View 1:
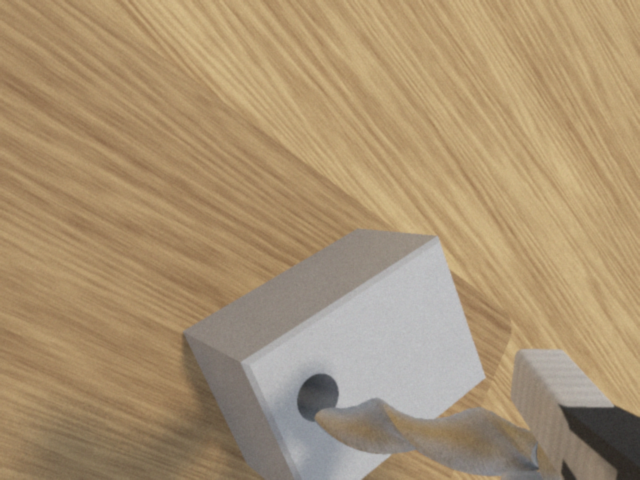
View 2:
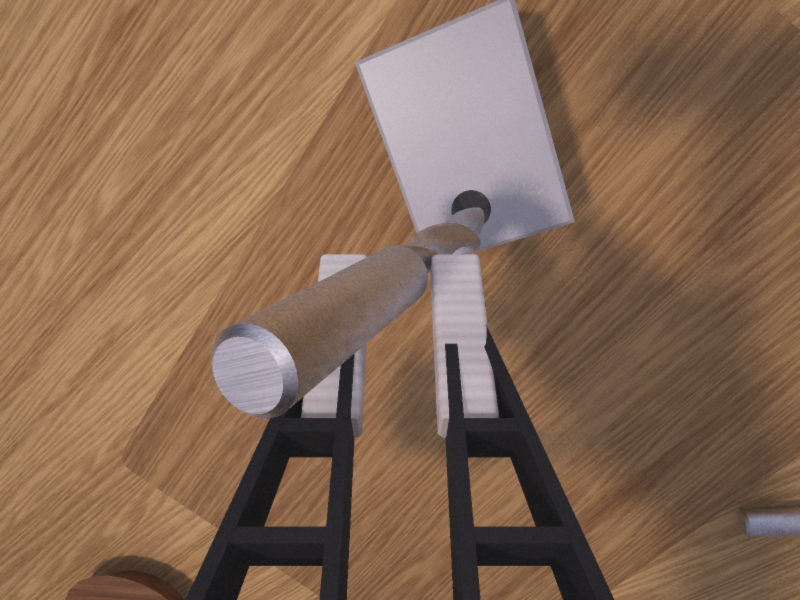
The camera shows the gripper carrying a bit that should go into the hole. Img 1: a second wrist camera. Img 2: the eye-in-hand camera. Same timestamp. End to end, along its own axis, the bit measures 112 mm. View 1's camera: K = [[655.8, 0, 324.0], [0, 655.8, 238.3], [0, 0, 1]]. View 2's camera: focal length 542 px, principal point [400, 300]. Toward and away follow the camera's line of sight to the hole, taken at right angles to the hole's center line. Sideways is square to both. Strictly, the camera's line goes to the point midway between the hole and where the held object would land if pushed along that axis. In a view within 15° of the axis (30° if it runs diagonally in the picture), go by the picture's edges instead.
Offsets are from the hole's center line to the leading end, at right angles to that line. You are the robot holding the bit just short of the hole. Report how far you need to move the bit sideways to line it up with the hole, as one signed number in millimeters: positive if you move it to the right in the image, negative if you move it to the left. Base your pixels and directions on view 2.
-1.4 mm
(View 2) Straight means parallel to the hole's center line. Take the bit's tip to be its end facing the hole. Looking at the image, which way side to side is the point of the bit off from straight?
Right
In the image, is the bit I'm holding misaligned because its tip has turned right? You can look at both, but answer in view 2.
Yes
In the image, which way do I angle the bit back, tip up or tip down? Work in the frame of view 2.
Tip up
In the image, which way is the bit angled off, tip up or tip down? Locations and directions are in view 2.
Tip down
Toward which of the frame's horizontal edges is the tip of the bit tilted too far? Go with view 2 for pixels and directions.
Toward the bottom edge
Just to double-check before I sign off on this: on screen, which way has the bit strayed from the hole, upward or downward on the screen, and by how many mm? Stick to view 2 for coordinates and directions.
Downward, 2.5 mm
